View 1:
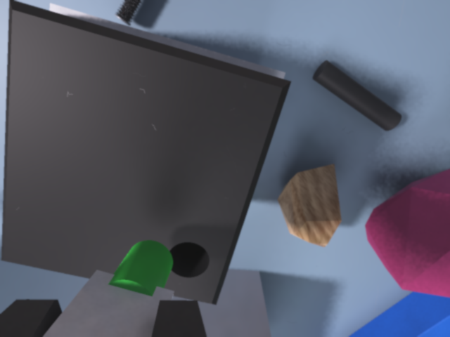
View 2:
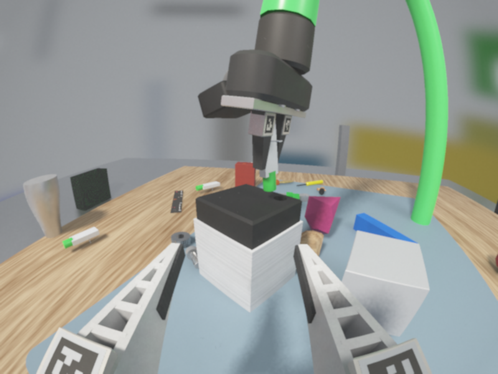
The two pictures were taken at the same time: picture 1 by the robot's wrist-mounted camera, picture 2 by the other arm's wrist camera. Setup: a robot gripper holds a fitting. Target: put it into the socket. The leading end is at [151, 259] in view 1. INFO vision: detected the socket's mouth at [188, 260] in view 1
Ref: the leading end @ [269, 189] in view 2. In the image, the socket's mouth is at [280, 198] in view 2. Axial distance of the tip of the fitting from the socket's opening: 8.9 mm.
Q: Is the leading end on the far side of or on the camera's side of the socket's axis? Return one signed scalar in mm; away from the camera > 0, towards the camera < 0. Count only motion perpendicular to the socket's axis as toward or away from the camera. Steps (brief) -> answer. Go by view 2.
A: View 2: leading end at [269, 189], socket at [280, 198]
View 1: leading end at [151, 259], socket at [188, 260]
Let g be the gap along the axis, d the offset away from view 2's camera, and s the offset to the right in view 2
s ≈ -9.2 mm
In view 2 it looks 6.7 mm out along the axis: 0.94 g + 0.34 d + 0.01 s = 6.7
In view 1 it looks -8.8 mm across the axis (right is positive): 0.86 d + 0.51 s = -8.8
Solving: g = 9.0 mm, d = -4.8 mm
=> -4.8

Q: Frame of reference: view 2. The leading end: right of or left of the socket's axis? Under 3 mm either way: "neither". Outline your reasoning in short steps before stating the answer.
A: Leading end at [269, 189], socket at [280, 198]
Gap along the axis ≈ 8.9 mm
Pushed straight in, it lands at [269, 199]
Its miss has a component of 10.9 px left
Scale that way ≈ 1.18 px/mm
Offset = 10.9 / 1.18 = 9.2 mm
=> Left

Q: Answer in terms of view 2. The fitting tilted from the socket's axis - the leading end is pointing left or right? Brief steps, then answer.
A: Leading end at [269, 189]
20 mm back along its center line: [268, 165]
If it were straight, that would be at [270, 165]
The difference has a component of 2.3 px left
At about 1.25 px/mm, that's 2.3 / 1.25 = 1.8 mm
Its tail end leans asin(1.8 / 20) = 5° that way, so its leading end points right
=> Right

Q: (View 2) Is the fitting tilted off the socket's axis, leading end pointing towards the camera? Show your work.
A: If it were straight, the fitting would be seen about 72° from end-on
It's seen about 70° from end-on
Its tail end leans 72 - 70 = 2° towards the camera, so its leading end points away from the camera
=> No

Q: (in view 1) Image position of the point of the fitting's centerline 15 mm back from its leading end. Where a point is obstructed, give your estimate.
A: [127, 302]

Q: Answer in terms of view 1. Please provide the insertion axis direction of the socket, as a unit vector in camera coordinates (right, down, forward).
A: [-0.01, -0.33, 0.94]

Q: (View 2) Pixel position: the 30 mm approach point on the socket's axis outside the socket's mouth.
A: [282, 163]

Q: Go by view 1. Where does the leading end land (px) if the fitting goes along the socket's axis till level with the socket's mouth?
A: [158, 238]

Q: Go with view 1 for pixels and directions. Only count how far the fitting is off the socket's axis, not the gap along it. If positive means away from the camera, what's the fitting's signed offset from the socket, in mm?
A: -4.7 mm

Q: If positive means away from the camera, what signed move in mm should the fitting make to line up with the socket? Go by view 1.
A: +4.7 mm
